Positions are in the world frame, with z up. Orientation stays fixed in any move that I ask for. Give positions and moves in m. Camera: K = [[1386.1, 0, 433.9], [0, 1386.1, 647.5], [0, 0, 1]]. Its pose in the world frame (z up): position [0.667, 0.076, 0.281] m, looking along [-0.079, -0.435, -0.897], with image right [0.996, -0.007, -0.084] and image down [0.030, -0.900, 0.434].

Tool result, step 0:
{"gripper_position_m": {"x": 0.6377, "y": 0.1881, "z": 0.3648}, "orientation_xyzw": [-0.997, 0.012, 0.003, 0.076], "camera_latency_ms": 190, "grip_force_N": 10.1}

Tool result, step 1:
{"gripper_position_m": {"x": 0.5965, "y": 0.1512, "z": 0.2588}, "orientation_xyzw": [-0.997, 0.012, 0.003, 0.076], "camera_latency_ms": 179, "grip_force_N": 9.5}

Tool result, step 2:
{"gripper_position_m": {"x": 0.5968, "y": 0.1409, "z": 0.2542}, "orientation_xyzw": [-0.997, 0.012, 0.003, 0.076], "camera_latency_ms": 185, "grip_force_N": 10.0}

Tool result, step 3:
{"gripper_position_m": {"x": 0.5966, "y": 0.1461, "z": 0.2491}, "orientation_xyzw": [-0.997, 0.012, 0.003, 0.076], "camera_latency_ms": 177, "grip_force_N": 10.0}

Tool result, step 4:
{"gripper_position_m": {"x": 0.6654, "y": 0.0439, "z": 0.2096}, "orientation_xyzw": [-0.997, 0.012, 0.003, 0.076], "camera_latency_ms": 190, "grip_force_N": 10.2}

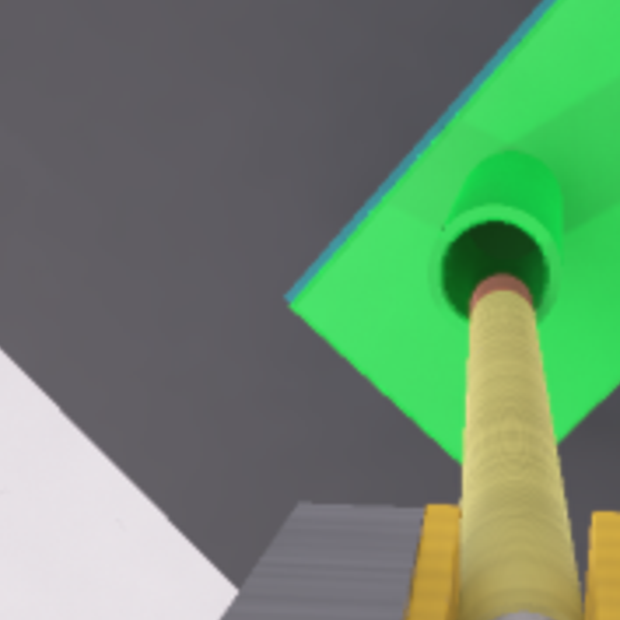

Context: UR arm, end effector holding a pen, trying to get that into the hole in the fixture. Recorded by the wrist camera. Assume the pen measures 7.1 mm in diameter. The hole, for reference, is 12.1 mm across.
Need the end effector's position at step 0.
{"x": 0.6377, "y": 0.1881, "z": 0.3648}

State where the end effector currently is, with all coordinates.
{"x": 0.6654, "y": 0.0439, "z": 0.2096}

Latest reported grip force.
10.2 N
